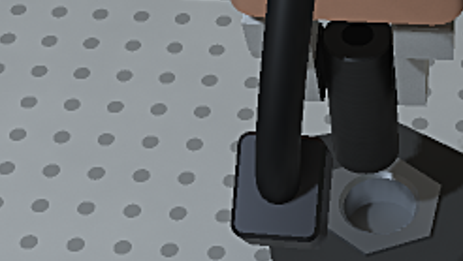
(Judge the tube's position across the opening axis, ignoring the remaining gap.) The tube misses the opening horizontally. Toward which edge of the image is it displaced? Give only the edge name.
left

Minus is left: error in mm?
-4.0 mm
